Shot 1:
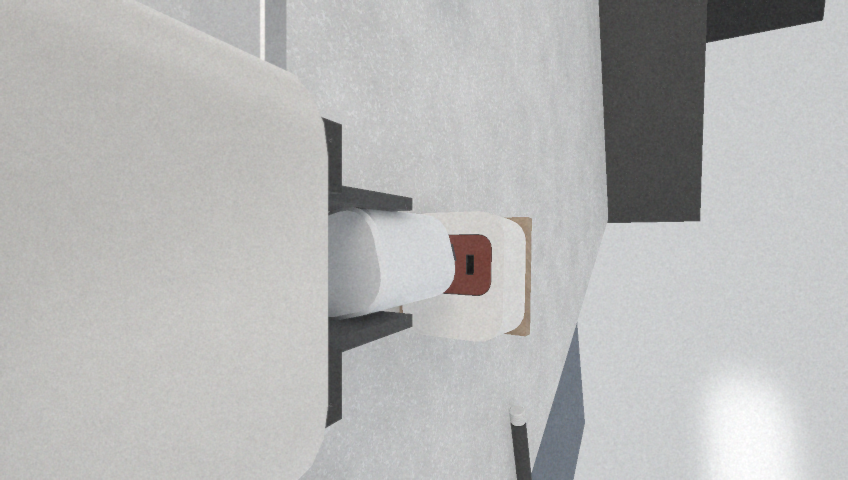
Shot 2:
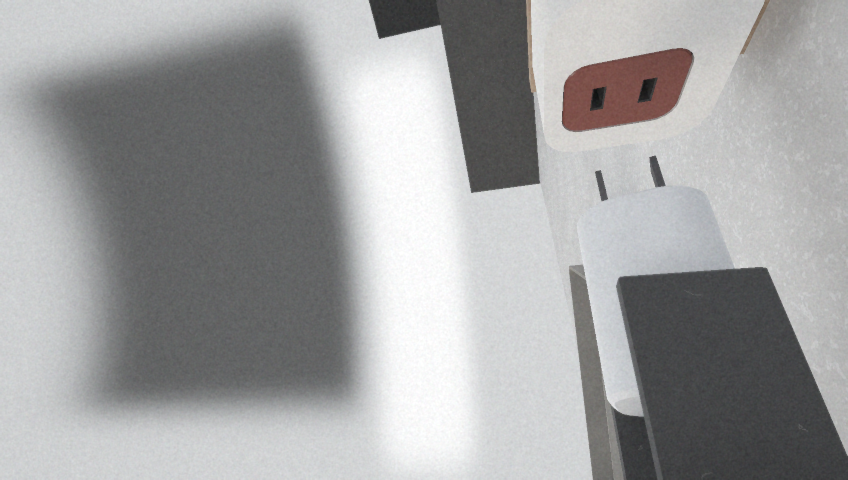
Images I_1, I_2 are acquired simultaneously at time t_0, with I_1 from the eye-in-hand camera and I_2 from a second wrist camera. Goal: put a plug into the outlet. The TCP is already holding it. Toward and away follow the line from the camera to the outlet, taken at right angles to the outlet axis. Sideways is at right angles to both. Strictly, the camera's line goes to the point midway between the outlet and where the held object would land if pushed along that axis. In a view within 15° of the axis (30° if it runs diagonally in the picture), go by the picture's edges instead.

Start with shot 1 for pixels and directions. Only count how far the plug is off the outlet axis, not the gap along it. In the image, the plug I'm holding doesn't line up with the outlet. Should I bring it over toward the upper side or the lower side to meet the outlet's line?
lower

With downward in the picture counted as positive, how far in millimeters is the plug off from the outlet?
-3 mm

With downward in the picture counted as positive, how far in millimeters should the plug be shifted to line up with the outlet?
+3 mm

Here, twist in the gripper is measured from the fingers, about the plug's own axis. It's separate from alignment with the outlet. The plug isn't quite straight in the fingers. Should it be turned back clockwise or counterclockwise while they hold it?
It should be turned back clockwise, 14 degrees.

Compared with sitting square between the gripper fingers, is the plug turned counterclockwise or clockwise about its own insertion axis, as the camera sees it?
Counterclockwise

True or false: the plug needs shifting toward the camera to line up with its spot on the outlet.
False

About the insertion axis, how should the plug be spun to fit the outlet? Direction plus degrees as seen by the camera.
CW 14°

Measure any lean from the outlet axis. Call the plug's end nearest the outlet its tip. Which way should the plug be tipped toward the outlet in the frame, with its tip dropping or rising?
dropping

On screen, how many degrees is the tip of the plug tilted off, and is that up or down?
4°, up

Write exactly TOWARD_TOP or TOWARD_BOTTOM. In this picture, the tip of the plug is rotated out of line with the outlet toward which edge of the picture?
TOWARD_TOP
